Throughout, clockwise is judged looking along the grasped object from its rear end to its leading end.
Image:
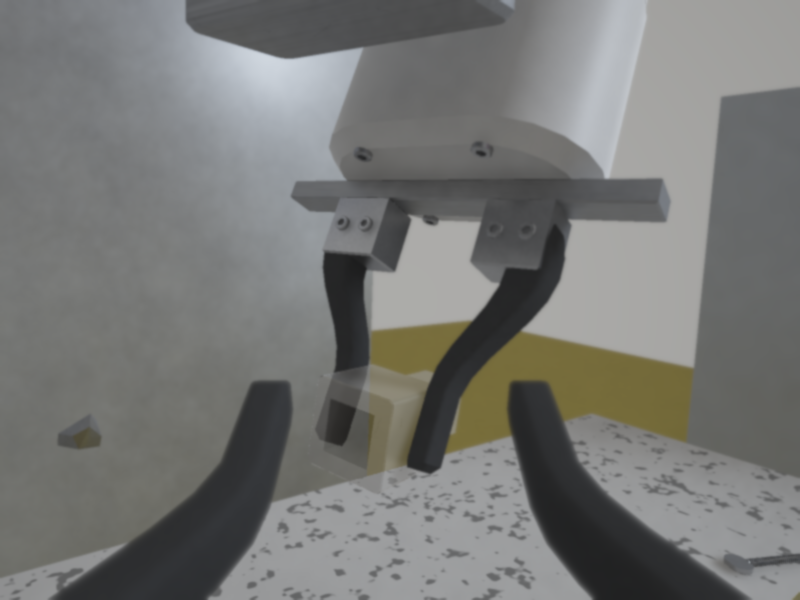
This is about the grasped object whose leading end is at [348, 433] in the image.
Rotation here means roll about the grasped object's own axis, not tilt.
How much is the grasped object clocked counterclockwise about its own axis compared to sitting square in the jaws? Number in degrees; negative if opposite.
6
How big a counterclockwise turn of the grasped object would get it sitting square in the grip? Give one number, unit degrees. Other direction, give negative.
-6
